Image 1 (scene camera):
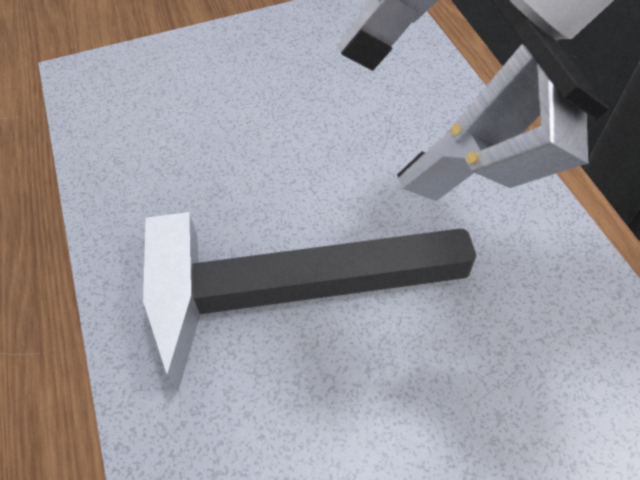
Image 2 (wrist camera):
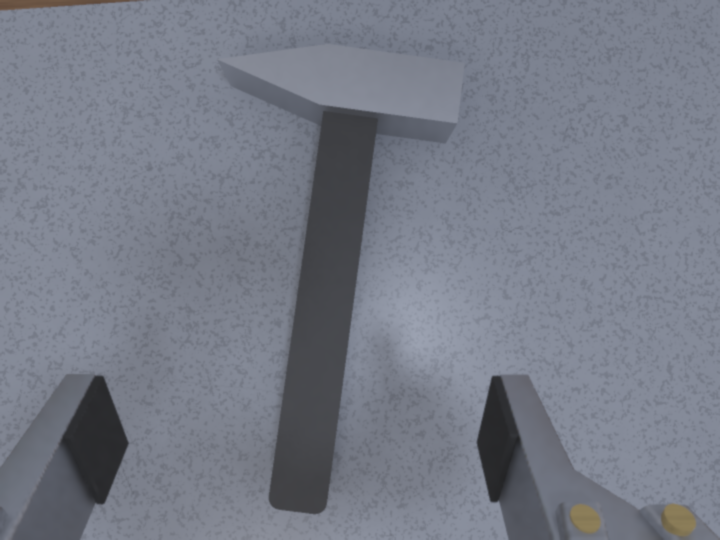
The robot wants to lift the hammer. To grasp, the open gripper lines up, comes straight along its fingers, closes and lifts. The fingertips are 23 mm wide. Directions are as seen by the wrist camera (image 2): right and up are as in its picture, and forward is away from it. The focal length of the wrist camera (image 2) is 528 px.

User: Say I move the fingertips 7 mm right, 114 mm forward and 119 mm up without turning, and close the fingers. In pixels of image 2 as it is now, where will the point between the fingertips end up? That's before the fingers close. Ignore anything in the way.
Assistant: (346, 70)

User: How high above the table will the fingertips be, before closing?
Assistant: 34 mm

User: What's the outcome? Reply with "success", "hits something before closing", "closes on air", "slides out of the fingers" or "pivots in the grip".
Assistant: hits something before closing
